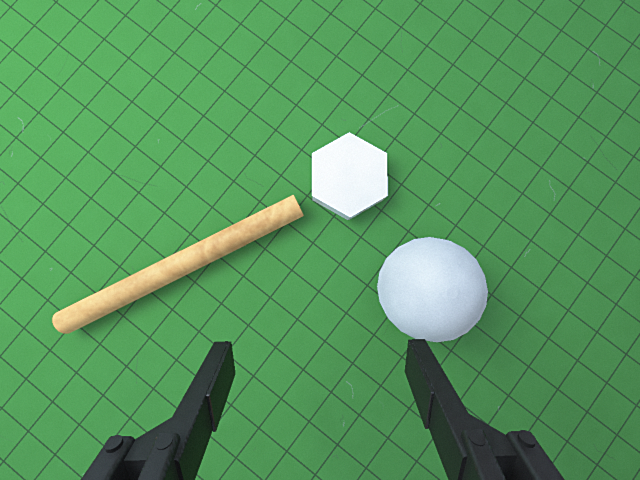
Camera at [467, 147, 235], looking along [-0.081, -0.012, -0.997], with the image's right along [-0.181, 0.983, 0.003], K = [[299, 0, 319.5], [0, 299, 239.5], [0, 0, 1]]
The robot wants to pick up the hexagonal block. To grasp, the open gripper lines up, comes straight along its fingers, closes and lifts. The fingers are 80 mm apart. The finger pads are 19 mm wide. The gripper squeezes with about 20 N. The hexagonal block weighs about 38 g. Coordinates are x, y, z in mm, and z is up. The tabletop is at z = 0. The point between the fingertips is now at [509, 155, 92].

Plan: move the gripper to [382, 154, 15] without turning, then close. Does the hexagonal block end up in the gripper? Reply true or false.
true

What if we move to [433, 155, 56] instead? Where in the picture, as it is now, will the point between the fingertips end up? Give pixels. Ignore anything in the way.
[342, 212]

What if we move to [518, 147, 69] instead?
[301, 358]

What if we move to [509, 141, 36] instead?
[299, 326]

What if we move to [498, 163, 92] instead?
[340, 336]
